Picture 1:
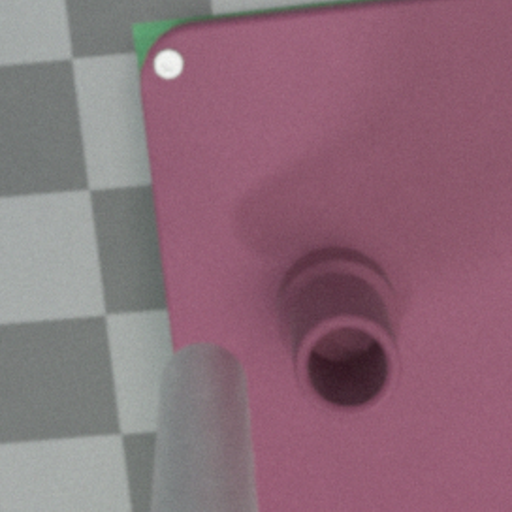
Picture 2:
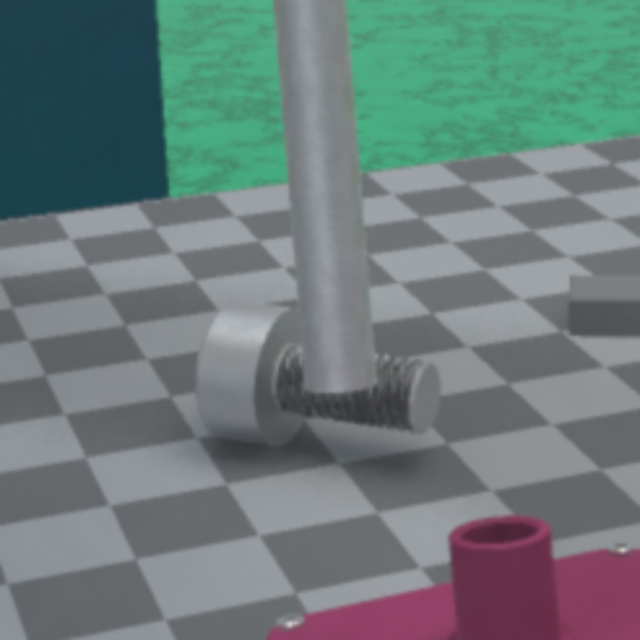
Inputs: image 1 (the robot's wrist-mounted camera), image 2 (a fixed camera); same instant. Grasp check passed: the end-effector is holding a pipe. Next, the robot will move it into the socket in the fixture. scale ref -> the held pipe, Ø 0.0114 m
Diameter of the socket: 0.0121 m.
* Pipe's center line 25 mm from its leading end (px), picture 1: (204, 481)
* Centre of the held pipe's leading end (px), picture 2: (340, 385)

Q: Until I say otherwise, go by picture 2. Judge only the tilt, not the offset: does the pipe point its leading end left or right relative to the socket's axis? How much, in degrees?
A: Left, 1 degree
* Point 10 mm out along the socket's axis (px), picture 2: (492, 468)
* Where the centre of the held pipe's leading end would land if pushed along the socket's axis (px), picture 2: (357, 537)
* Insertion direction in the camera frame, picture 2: [0.10, 0.99, 0.09]
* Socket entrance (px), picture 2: (499, 530)

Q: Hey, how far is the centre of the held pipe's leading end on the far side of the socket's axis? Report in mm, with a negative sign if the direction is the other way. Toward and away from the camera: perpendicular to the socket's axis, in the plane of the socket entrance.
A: 3.8
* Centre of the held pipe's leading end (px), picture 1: (203, 385)

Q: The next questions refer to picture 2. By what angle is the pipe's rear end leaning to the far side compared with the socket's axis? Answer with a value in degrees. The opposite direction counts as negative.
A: 2
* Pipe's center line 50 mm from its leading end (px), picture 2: (315, 68)

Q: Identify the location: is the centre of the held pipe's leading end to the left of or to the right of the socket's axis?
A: Left

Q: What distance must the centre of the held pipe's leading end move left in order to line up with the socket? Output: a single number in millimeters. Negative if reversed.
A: -22.3
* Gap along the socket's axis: 24.6 mm
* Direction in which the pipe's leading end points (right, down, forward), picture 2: [0.08, 1.00, 0.05]
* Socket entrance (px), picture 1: (347, 369)
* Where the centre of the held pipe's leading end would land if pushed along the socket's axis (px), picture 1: (208, 310)
